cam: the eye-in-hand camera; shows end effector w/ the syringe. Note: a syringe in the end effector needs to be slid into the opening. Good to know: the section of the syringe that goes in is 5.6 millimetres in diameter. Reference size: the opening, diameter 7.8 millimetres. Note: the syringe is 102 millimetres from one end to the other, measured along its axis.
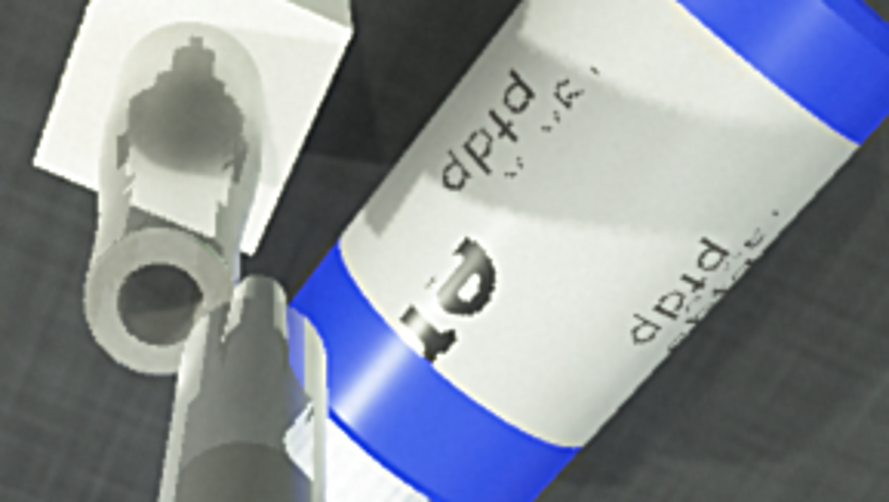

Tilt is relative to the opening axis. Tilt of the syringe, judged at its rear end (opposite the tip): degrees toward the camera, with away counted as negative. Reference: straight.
2°
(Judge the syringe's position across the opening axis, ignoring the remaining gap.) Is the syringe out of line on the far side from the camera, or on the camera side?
On the camera side, 2.5 mm.
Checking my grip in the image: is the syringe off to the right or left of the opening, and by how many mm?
Right, 8.6 mm
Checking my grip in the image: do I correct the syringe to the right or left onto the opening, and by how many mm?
Left, 8.6 mm
